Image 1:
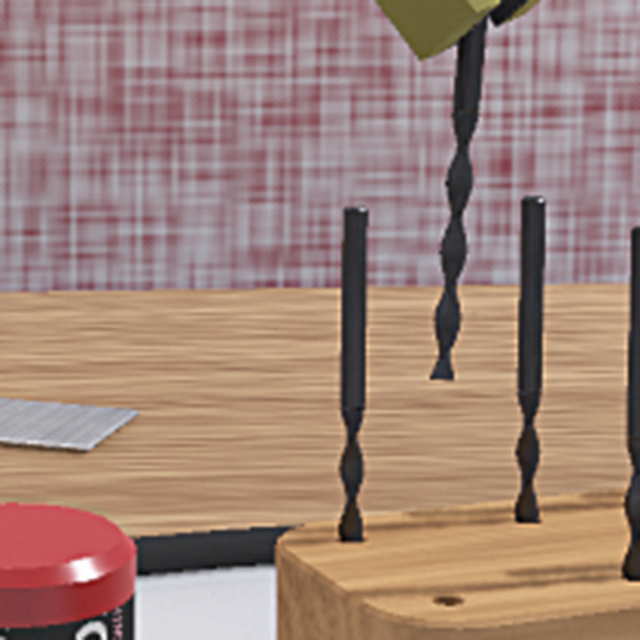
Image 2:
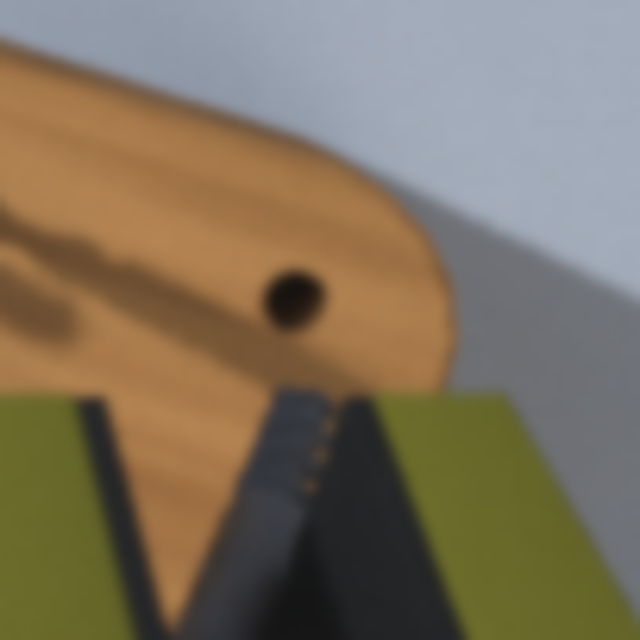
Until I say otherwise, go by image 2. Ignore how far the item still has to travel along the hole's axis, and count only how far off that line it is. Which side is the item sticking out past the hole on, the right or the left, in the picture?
left
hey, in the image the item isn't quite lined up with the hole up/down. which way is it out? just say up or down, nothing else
down
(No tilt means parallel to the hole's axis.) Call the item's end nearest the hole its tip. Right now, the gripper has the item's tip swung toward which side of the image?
Right
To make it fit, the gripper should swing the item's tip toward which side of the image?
Left
